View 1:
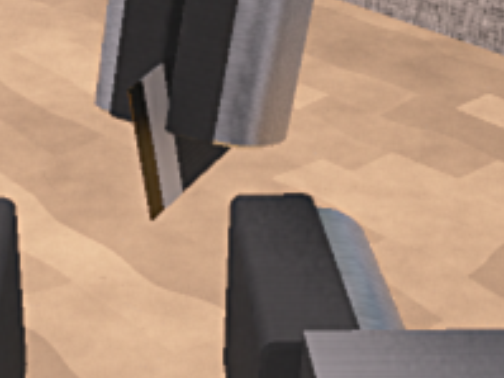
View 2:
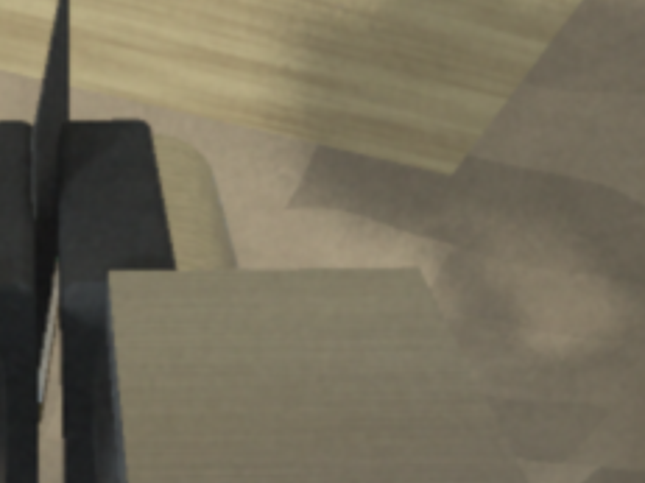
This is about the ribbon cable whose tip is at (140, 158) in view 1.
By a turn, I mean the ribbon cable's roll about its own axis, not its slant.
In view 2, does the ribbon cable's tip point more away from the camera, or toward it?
away
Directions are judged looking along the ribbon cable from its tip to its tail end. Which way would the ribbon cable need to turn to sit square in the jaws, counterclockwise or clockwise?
clockwise
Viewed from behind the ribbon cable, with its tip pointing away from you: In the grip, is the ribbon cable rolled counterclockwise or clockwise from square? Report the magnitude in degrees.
clockwise, 8.0°
